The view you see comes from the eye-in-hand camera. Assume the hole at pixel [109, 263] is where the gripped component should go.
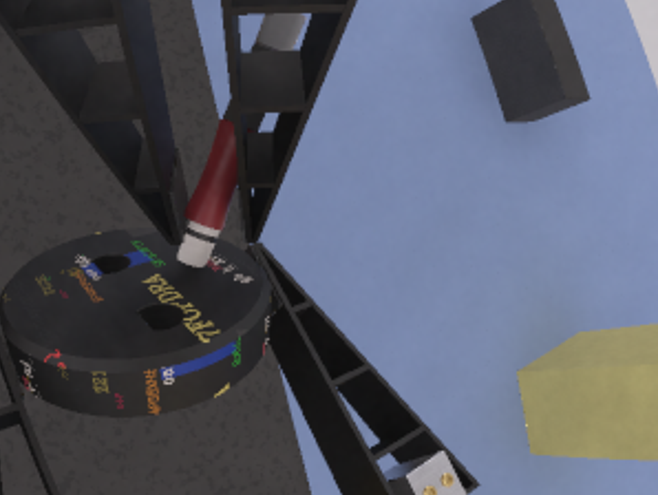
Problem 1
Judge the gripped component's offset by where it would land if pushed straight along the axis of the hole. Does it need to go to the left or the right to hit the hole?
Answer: left
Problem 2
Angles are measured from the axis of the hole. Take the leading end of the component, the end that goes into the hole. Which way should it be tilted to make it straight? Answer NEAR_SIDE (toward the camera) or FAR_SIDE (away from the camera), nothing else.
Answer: FAR_SIDE
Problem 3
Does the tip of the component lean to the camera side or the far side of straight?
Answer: It leans to the camera side, by 13°.
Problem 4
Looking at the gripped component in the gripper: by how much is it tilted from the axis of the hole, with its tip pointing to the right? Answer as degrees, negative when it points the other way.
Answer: -25
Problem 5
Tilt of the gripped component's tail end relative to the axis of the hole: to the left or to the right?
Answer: right
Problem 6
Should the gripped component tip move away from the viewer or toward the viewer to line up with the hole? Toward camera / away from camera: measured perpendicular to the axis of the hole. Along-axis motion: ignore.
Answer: away
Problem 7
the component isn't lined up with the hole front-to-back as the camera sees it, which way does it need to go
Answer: back, away from the camera
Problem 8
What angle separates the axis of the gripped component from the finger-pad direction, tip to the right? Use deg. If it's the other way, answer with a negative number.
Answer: -24
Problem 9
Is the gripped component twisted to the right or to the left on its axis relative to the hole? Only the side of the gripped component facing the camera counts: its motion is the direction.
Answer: left
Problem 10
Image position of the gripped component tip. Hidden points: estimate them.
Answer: (187, 260)
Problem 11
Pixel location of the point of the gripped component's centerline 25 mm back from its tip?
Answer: (219, 180)
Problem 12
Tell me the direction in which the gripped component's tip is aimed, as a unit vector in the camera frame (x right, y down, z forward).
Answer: [-0.38, 0.92, 0.10]
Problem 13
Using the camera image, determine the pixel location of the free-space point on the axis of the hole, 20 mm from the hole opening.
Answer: (102, 201)
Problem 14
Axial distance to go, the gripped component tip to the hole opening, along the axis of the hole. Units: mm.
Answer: 2.4 mm
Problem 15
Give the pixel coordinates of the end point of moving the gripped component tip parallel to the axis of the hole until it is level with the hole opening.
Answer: (188, 267)
